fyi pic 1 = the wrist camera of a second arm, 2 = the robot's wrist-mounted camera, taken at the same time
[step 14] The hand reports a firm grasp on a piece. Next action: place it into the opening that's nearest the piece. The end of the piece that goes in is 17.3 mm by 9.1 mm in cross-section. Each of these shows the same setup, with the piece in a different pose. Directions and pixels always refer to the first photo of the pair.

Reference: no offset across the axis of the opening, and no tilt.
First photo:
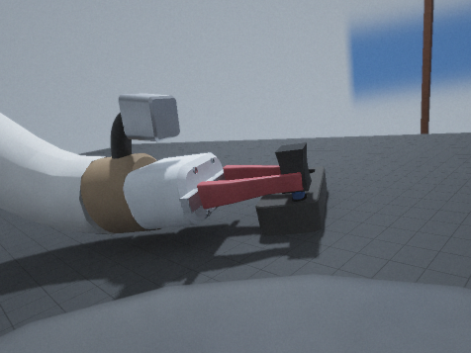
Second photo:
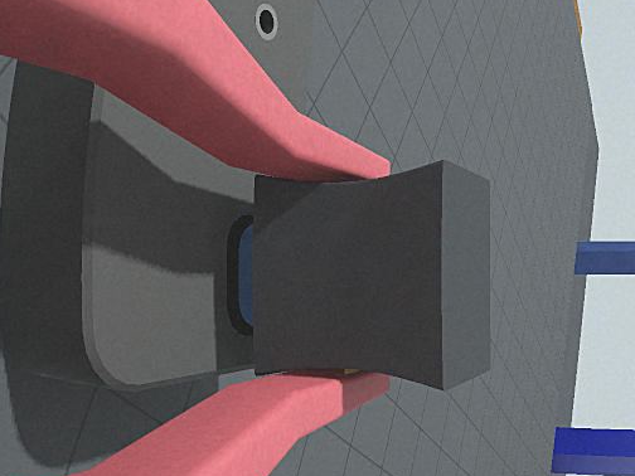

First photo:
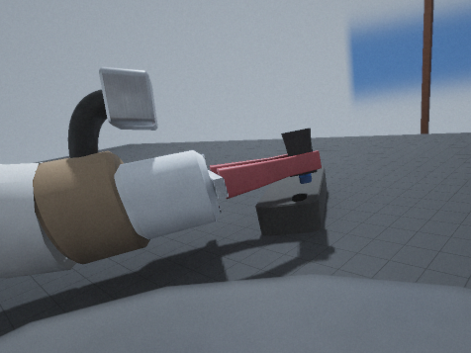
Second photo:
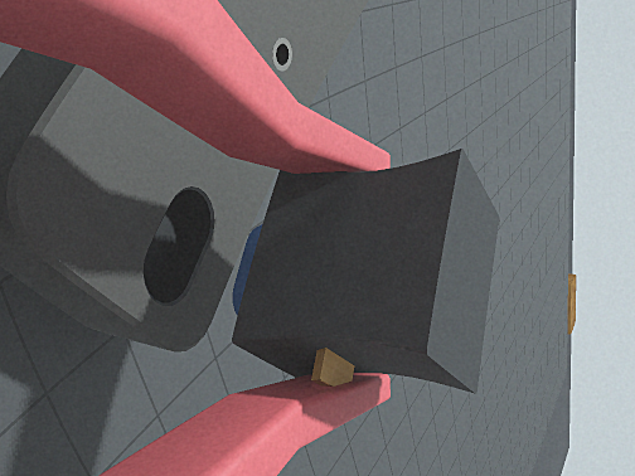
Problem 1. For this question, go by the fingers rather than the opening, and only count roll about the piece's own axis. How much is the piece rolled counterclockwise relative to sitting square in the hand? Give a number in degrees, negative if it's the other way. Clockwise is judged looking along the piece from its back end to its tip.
-24

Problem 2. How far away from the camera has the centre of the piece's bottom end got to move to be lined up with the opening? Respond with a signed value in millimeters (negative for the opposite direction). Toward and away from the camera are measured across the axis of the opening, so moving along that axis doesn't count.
1

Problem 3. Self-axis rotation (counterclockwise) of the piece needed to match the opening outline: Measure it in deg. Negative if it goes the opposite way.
-4

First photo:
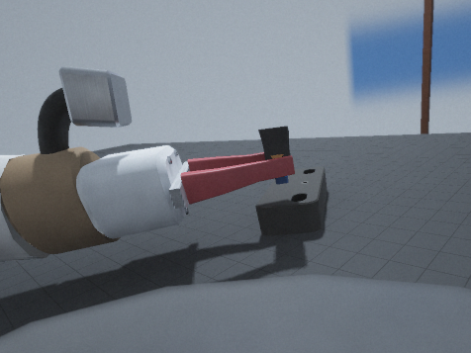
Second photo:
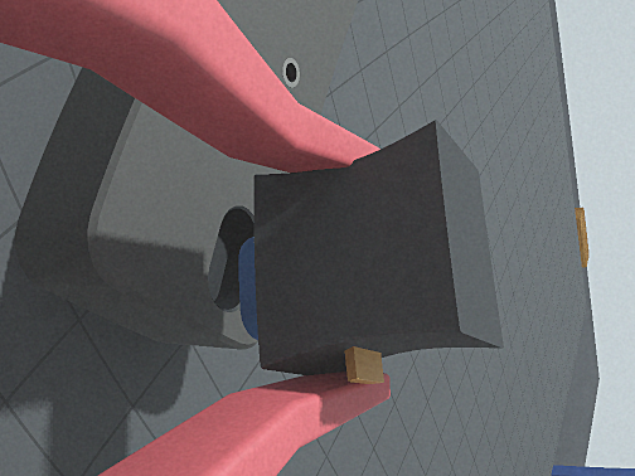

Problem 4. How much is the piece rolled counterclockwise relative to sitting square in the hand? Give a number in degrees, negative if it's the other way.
-12

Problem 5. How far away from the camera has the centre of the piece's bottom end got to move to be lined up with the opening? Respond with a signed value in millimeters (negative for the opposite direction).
8

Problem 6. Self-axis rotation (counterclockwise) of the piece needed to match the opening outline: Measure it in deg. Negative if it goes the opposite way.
-9

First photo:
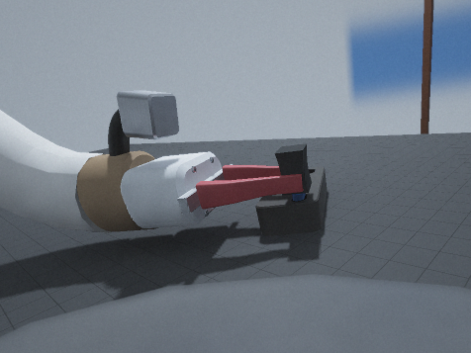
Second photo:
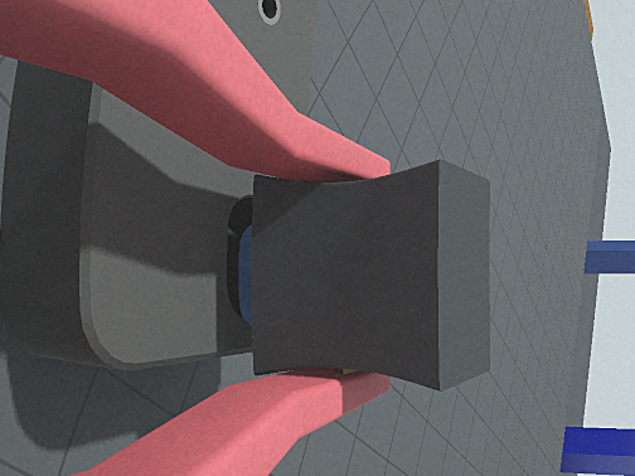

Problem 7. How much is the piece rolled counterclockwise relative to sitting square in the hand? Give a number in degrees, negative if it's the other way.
0

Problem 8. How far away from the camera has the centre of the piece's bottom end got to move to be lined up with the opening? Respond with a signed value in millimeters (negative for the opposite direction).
3

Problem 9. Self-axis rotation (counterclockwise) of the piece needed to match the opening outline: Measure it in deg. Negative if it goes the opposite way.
0

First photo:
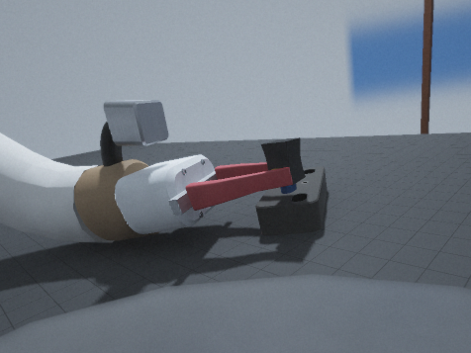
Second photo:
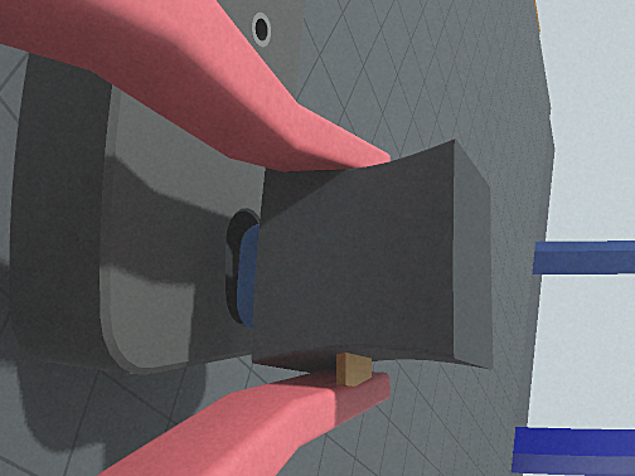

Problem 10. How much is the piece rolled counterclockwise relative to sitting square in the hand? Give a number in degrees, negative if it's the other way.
-12

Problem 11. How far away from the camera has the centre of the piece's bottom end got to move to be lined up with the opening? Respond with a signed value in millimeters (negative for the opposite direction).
1

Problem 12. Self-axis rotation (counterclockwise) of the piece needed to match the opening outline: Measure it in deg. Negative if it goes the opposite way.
12

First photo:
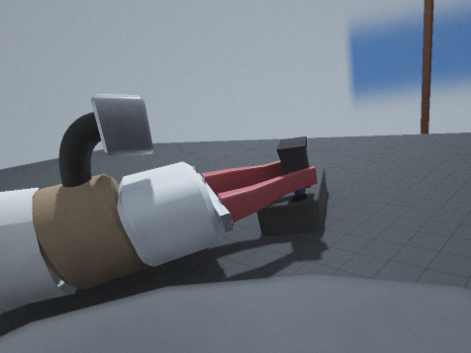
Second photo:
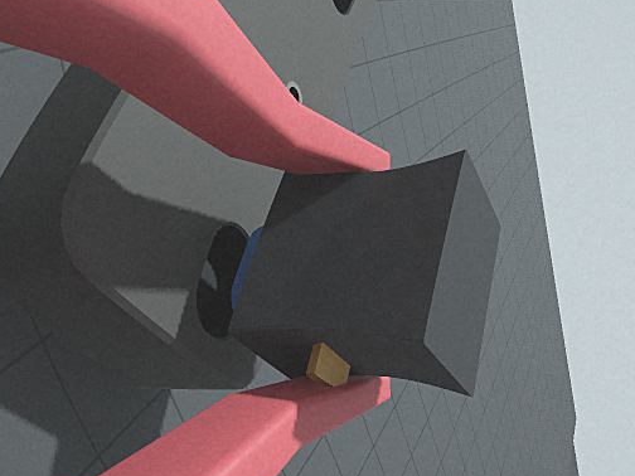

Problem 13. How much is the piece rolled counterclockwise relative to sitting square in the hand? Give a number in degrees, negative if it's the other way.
-29

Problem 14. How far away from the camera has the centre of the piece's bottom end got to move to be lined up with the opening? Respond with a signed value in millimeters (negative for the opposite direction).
-1

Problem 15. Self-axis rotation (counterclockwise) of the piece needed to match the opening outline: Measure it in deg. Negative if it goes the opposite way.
-3
